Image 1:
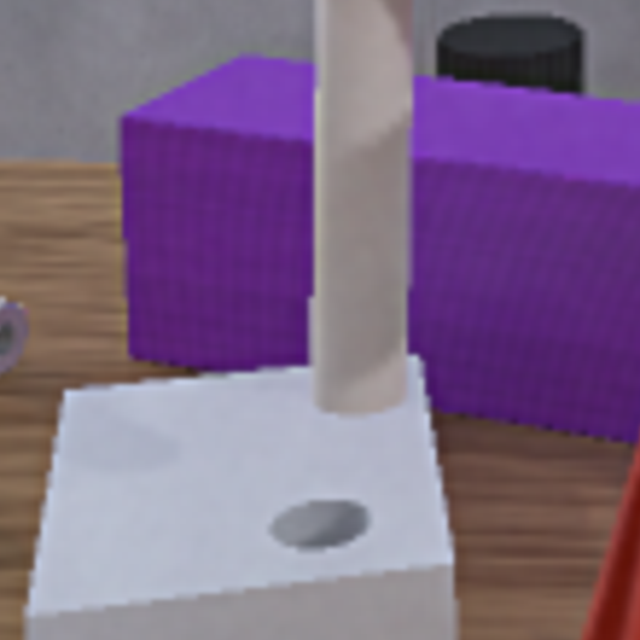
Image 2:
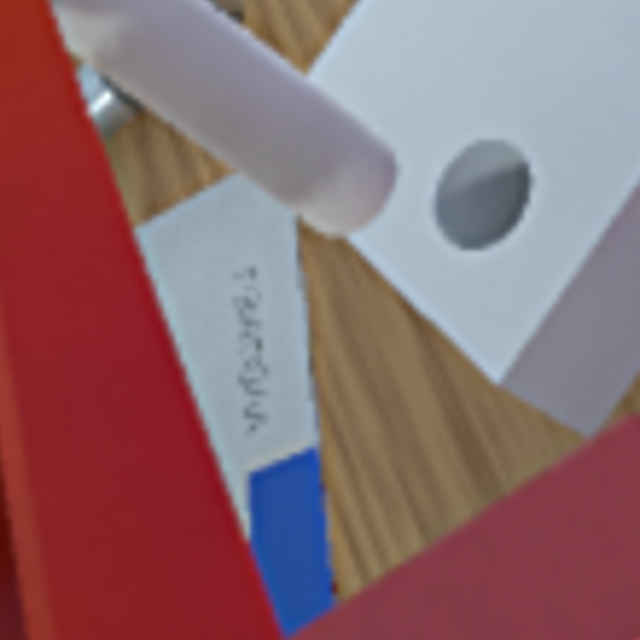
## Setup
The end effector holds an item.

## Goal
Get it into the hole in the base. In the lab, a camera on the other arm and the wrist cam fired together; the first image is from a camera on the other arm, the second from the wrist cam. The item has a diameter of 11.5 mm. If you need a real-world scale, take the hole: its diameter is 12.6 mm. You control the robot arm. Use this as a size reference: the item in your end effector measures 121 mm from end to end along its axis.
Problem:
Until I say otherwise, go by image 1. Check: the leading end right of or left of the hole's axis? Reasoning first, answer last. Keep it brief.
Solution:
Leading end at (359, 397), hole at (321, 523)
Gap along the axis ≈ 19.3 mm
Pushed straight in, it lands at (363, 541)
Its miss has a component of 41.6 px right
Scale that way ≈ 8.2 px/mm
Offset = 41.6 / 8.2 = 5.1 mm
=> Right

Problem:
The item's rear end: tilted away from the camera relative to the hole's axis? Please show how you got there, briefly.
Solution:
If it were straight, the item would be seen about 65° from end-on
It's seen about 69° from end-on
Its rear end leans 69 - 65 = 4° away from the camera, so its leading end points towards the camera
=> Yes

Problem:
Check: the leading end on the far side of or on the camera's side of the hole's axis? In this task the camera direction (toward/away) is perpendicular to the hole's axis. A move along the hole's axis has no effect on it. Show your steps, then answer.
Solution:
Image 1: leading end at (359, 397), hole at (321, 523)
Image 2: leading end at (348, 182), hole at (481, 193)
Let g be the gap along the axis, d the offset away from image 1's camera, and s the offset to the right in image 1
s ≈ 5.1 mm
In image 1 it looks 14.3 mm out along the axis: 0.88 g + 0.47 d = 14.3
In image 2 it looks 6.1 mm across the axis (down is positive): -0.99 d + 0.11 s = 6.1
Solving: g = 19.2 mm, d = -5.6 mm
=> Camera's side
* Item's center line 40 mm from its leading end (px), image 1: (364, 80)
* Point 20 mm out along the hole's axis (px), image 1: (316, 376)
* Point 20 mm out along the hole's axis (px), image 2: (350, 110)
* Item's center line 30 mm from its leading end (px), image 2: (149, 32)
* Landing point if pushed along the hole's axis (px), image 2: (478, 262)
